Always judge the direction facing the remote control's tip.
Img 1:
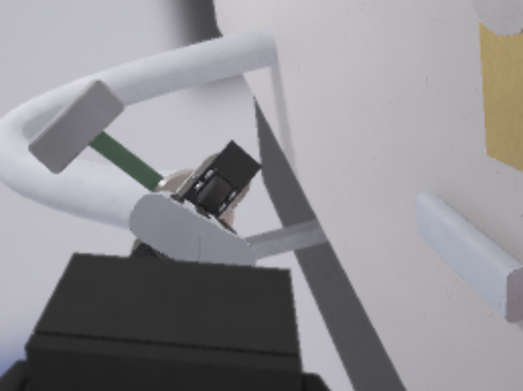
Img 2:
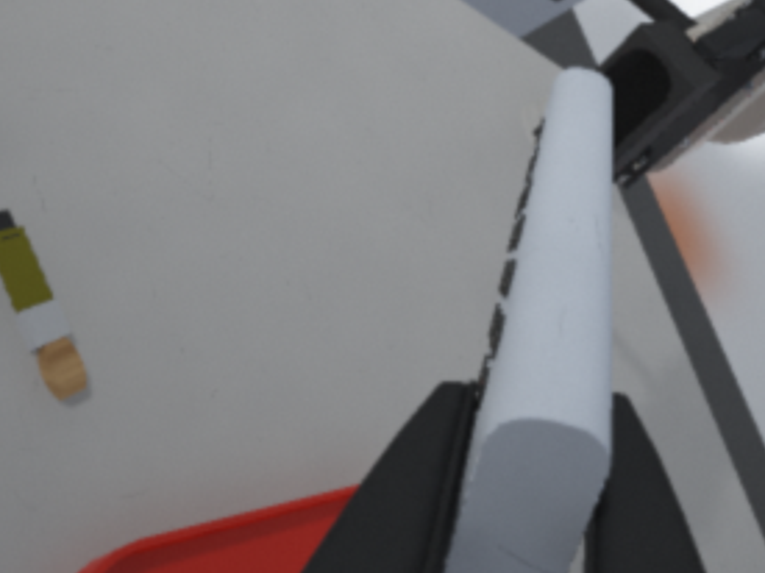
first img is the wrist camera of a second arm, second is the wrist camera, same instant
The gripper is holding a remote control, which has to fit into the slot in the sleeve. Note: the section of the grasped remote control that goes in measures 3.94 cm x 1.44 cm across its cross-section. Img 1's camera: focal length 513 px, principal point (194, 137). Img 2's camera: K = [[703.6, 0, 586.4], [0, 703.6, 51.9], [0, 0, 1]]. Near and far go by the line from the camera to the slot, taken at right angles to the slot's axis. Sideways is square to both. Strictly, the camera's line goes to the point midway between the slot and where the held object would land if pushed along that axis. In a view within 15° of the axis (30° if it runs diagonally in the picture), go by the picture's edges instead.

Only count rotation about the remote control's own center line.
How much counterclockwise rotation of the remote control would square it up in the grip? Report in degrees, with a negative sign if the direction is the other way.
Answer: -12

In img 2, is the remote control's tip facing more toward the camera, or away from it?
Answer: away

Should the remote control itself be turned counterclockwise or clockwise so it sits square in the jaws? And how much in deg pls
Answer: clockwise, 12°
